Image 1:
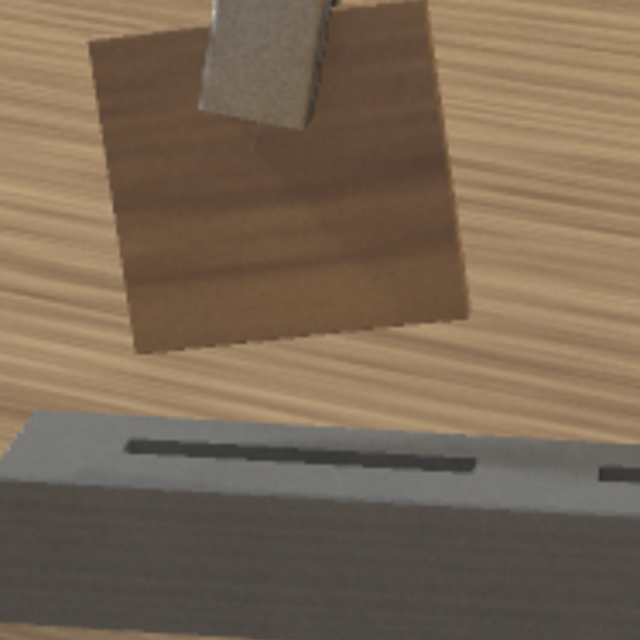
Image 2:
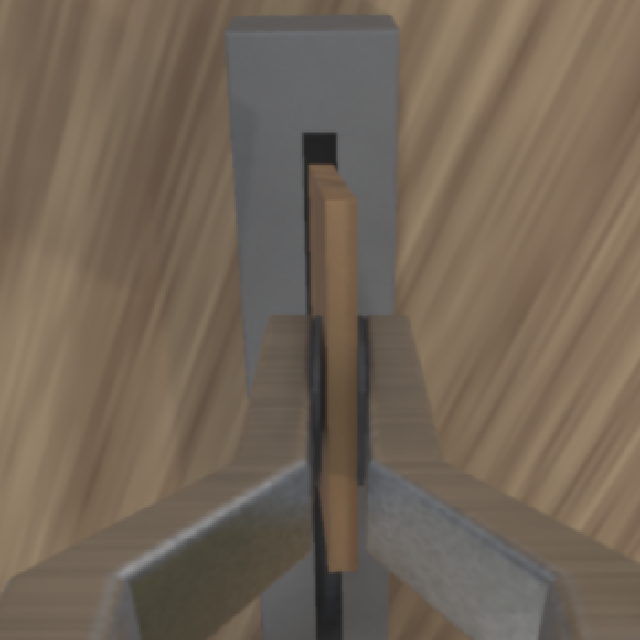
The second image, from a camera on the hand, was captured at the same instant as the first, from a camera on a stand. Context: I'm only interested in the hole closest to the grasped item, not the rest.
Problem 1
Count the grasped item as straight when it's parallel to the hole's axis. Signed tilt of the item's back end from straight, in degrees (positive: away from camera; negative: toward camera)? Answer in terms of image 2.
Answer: -9.6°
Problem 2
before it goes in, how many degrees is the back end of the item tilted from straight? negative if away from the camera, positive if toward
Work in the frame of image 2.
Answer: +9.6°
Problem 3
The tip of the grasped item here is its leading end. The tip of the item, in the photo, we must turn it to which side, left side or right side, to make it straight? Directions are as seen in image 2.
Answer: right
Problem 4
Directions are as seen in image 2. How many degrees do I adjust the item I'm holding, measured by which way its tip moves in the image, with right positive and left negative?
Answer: 2.9°
